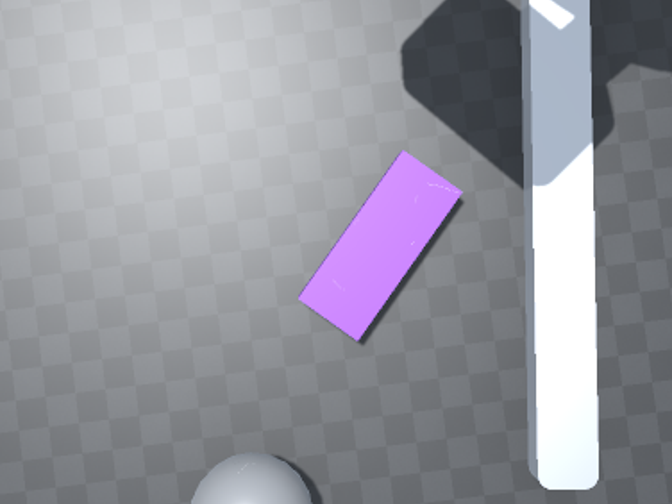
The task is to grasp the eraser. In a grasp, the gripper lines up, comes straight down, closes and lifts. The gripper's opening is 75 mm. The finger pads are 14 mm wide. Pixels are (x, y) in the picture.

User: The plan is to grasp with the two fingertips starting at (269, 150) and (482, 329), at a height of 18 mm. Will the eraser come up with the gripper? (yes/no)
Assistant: no
